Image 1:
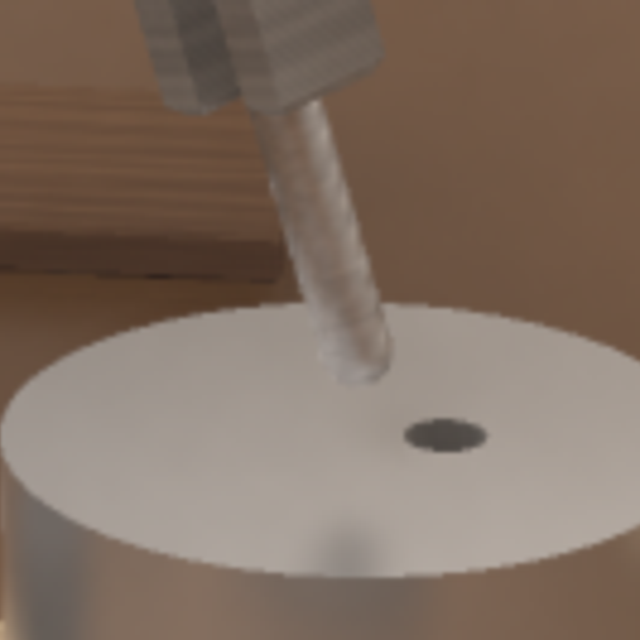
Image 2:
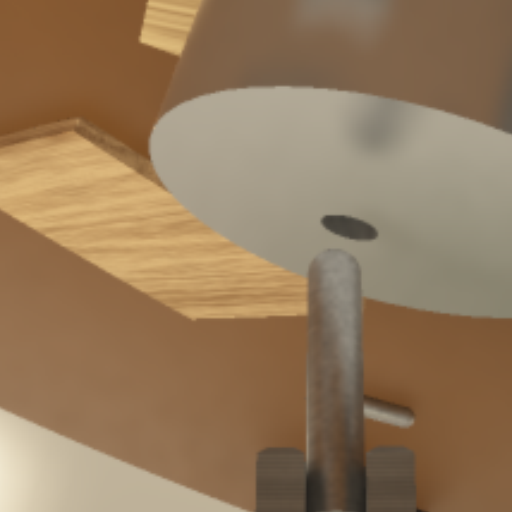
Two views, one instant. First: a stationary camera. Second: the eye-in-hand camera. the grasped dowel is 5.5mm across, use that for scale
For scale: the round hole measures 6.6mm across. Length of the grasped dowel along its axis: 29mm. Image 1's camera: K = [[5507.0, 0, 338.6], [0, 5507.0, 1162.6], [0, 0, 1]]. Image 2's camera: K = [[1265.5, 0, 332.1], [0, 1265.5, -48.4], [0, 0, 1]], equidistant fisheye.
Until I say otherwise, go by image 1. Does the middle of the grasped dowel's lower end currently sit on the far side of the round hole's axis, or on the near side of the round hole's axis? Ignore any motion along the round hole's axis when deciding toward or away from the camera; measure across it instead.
near side

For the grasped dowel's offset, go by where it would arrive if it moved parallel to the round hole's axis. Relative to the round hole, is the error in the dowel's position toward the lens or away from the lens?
Toward the lens

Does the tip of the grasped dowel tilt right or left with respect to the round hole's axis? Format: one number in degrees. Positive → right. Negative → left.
17

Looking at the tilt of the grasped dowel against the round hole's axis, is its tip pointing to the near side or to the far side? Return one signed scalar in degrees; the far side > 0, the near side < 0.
-5

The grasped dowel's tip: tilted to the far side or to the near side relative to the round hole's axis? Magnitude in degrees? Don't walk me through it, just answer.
near side, 5°

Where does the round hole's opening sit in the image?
(445, 435)

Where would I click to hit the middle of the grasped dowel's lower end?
(366, 384)

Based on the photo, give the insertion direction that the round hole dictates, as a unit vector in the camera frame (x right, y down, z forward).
[-0.01, 0.87, 0.50]

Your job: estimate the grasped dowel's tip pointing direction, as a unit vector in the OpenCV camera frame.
[0.27, 0.88, 0.40]

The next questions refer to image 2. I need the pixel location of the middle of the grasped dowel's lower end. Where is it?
(334, 252)

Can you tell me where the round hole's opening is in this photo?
(349, 227)

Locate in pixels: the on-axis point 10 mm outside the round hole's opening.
(326, 310)

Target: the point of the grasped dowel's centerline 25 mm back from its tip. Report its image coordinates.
(335, 480)

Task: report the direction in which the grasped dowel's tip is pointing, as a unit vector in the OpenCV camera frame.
[0.00, -0.73, 0.69]

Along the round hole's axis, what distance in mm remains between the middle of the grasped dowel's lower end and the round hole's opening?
6.3 mm

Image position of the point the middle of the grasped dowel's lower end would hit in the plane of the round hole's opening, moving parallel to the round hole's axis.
(349, 198)

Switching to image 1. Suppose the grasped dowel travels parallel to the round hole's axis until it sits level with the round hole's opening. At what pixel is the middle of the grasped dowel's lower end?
(365, 461)

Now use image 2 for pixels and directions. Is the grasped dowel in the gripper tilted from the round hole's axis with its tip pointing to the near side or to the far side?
far side

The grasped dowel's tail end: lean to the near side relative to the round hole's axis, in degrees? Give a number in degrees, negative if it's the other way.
11

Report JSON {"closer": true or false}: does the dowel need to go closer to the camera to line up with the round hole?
{"closer": false}

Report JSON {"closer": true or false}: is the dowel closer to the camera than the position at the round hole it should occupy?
{"closer": true}
